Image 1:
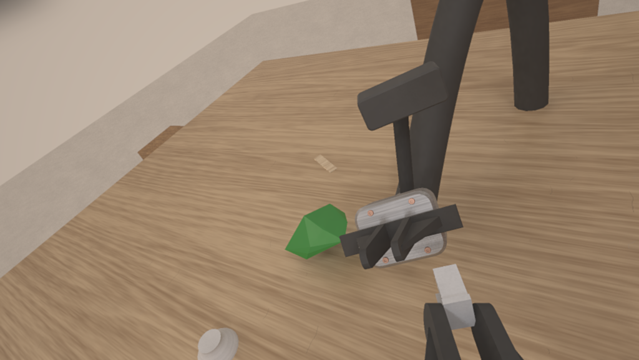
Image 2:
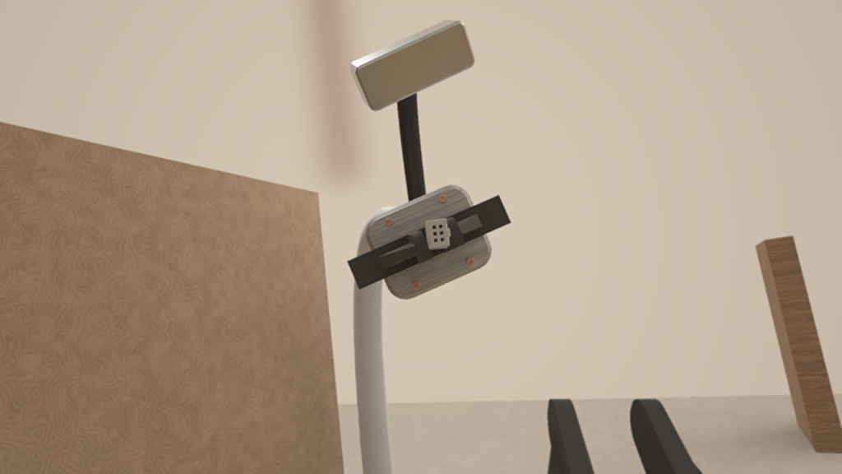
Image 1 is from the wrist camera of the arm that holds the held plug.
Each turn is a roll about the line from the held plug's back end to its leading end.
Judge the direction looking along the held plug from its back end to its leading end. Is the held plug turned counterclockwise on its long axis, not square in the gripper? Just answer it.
yes
